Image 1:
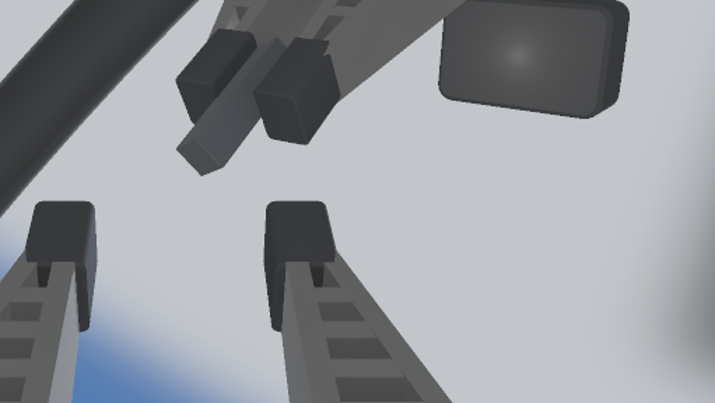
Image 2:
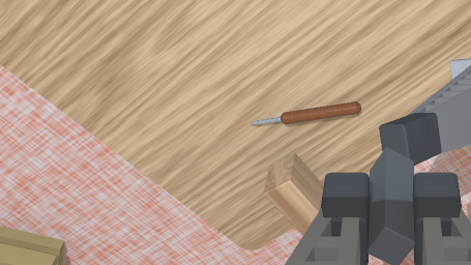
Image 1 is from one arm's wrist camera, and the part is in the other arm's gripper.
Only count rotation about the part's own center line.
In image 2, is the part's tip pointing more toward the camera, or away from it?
away
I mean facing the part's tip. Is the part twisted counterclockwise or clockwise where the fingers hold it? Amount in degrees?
31 degrees counterclockwise
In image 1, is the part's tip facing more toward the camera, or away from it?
toward
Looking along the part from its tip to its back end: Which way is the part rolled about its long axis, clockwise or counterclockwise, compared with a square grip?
counterclockwise
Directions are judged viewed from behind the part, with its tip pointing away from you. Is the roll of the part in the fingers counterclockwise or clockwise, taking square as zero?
clockwise
